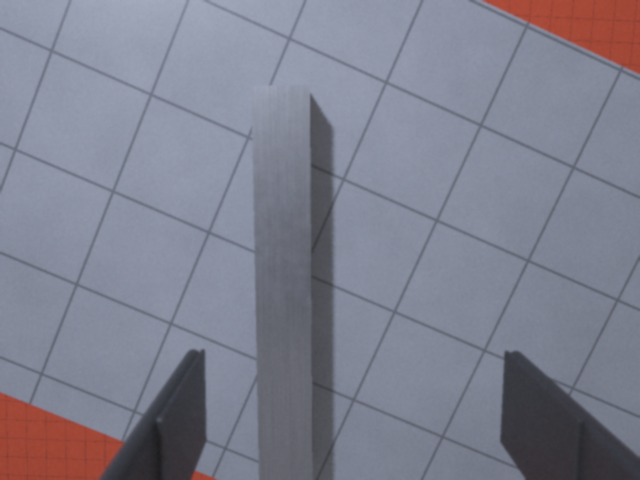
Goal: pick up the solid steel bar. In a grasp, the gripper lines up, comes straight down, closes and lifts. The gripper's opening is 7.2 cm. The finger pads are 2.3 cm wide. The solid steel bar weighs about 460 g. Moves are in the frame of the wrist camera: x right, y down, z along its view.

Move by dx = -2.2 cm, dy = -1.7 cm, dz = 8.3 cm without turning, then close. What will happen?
It's held firmly, and lifts cleanly.

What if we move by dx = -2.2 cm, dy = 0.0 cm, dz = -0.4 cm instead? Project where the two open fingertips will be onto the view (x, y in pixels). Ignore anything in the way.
(110, 400) and (415, 401)

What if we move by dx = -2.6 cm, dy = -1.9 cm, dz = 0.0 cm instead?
(99, 316) and (395, 317)

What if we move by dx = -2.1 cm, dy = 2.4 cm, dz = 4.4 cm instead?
(167, 431) and (391, 432)
